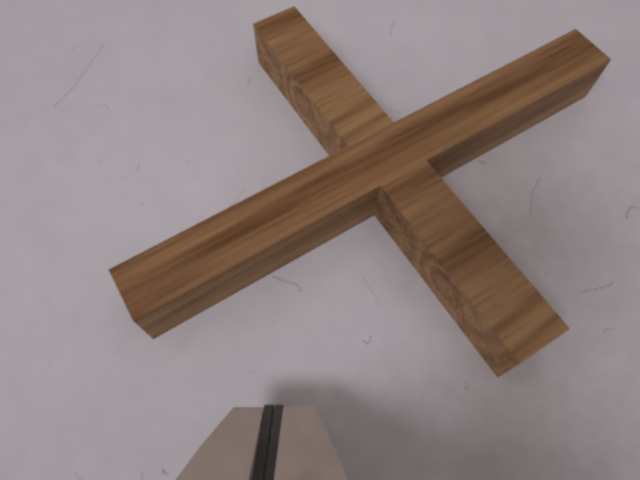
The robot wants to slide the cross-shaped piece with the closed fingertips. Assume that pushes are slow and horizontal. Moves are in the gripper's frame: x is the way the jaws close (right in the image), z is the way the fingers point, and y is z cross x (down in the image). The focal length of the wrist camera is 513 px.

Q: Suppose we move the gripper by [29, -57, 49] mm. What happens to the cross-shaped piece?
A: It slides along with almost no turn.

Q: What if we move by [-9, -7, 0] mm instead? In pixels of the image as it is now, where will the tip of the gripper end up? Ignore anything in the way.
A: [236, 408]
